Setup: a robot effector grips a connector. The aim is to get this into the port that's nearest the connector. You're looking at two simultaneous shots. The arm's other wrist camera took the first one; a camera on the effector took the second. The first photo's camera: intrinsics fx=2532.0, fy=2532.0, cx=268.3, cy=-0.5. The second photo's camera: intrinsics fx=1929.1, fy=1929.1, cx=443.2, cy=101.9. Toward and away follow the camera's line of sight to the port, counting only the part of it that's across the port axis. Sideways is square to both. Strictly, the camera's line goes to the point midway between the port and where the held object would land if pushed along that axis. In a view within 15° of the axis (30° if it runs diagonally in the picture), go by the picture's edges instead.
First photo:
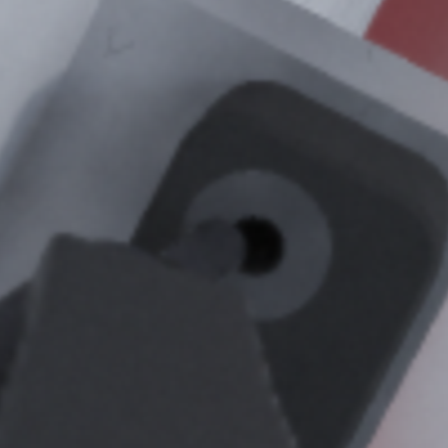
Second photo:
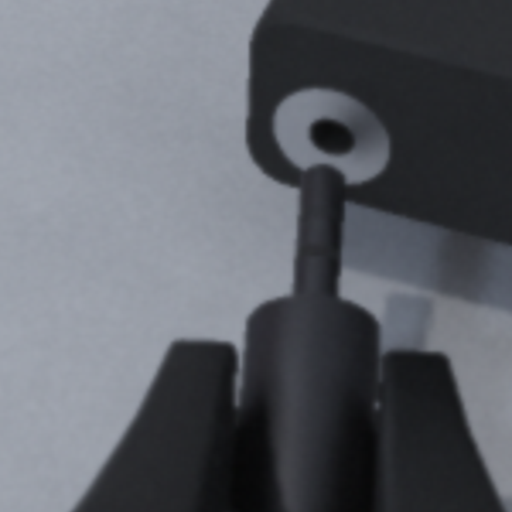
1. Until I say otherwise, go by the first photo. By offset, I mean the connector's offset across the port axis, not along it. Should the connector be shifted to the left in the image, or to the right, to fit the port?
It should be shifted to the right.
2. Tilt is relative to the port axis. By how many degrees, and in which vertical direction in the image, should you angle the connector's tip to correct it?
8° down
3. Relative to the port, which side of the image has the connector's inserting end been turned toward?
Right
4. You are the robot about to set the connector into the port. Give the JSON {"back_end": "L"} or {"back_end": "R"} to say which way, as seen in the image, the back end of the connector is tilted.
{"back_end": "L"}
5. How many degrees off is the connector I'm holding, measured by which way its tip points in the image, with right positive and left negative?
17°
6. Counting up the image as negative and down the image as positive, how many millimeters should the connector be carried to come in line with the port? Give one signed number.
+0.7 mm
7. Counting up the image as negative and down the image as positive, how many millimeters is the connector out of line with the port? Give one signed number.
-0.7 mm
